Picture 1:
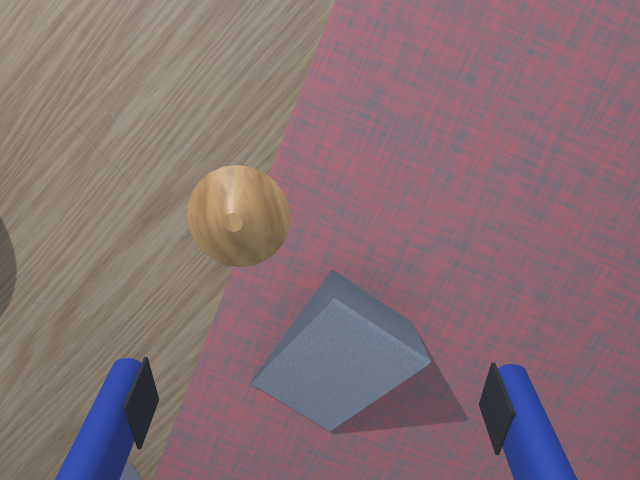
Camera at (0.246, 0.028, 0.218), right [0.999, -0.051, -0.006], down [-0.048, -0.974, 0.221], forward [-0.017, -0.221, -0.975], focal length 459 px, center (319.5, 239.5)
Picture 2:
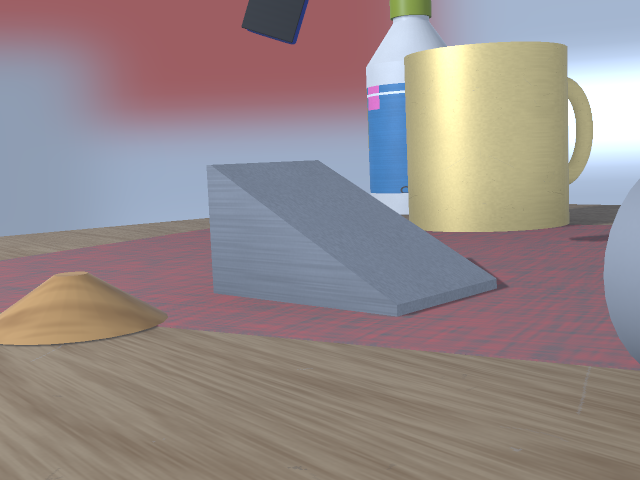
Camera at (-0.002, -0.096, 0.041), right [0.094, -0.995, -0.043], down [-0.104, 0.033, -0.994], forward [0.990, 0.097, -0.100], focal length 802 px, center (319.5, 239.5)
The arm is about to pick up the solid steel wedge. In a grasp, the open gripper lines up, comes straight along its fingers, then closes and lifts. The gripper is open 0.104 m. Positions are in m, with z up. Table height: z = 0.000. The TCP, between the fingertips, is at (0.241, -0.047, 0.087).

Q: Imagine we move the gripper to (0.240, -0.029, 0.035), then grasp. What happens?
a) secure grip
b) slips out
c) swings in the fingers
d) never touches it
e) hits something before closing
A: b

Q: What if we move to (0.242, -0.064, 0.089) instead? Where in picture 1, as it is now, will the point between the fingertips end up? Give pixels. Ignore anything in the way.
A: (323, 432)

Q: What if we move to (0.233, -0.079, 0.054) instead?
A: (302, 410)

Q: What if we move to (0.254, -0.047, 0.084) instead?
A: (357, 375)

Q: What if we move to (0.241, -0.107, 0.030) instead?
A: (326, 435)

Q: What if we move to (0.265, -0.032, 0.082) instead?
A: (389, 326)

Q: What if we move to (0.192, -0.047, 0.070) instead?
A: (178, 362)

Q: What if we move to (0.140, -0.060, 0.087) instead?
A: (10, 431)
